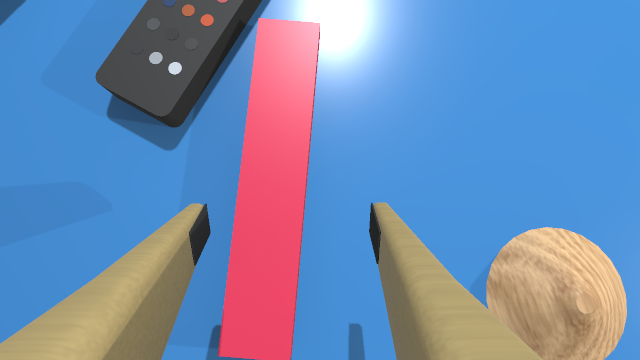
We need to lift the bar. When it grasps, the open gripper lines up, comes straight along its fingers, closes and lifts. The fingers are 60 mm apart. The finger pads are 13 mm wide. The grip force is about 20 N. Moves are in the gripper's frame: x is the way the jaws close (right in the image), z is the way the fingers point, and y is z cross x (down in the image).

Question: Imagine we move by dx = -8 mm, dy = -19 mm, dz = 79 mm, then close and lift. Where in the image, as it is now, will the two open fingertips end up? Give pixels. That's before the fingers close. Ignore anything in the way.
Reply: (225, 113) and (337, 113)

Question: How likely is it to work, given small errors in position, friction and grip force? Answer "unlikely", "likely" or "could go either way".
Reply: likely
